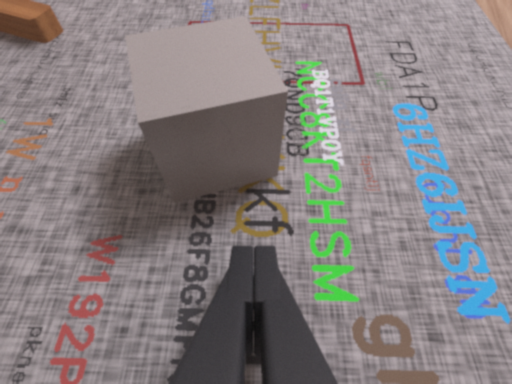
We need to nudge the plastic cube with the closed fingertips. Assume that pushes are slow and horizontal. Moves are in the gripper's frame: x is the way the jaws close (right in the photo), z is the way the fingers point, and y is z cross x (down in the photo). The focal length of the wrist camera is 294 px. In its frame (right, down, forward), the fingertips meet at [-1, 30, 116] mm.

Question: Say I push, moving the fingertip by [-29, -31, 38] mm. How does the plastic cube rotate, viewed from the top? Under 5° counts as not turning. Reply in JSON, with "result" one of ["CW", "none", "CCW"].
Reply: {"result": "CW"}
